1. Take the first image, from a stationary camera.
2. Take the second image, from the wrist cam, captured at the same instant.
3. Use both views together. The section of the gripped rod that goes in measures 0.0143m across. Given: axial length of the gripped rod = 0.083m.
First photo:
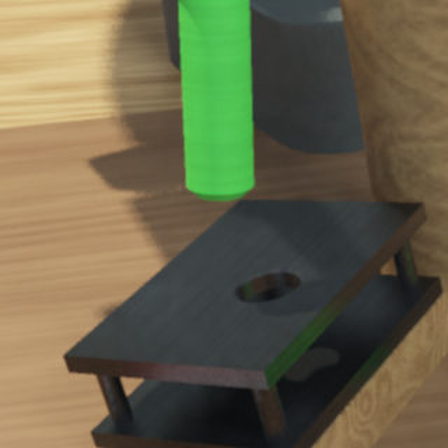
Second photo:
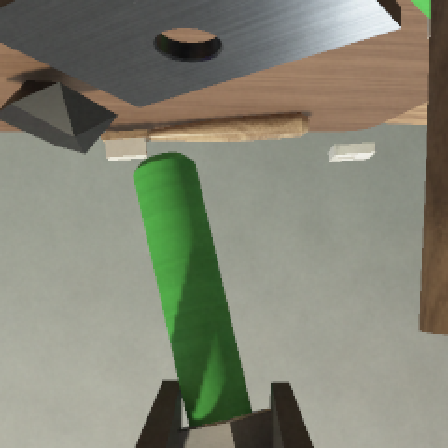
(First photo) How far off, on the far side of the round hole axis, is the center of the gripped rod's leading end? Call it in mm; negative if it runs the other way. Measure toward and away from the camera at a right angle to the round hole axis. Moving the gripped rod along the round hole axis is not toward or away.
-3.9

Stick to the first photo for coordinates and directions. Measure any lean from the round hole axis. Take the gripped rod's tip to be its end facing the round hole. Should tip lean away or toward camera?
away

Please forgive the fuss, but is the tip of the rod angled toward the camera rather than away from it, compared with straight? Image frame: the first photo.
Yes

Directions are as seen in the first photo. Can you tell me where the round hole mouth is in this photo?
[268, 285]

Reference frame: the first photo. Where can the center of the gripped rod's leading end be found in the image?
[220, 193]

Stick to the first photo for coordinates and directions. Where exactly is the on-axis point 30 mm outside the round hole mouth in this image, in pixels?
[234, 163]

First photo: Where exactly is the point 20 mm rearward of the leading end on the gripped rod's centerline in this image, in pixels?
[217, 101]

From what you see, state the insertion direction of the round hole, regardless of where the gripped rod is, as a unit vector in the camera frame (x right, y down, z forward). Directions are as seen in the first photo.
[0.20, 0.84, 0.50]

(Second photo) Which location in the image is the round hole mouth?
[188, 46]

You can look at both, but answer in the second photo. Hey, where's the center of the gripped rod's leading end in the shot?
[162, 161]

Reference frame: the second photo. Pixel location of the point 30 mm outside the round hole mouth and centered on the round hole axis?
[185, 177]

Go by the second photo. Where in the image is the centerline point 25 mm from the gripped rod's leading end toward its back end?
[186, 268]

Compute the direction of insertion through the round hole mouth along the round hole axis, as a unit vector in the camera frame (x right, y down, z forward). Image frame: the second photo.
[0.02, -1.00, 0.07]

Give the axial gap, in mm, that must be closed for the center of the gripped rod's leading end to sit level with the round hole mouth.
25.7 mm

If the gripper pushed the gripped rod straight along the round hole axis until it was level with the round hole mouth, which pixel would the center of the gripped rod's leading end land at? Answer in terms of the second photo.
[165, 50]

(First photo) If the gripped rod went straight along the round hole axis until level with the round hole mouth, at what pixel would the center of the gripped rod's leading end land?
[250, 298]

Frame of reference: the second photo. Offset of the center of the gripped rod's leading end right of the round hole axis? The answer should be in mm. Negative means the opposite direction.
-5.2

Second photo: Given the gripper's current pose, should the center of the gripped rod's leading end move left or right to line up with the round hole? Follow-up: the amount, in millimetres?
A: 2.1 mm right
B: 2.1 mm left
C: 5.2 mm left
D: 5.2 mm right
D

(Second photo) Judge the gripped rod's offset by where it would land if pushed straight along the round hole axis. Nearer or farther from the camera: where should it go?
nearer

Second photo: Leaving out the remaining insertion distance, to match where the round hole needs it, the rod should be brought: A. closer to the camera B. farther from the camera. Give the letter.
A

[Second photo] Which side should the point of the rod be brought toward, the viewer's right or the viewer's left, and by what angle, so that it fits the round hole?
The viewer's right, 14°

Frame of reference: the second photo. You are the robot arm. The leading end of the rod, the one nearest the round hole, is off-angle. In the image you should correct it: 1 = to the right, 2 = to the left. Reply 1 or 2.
1
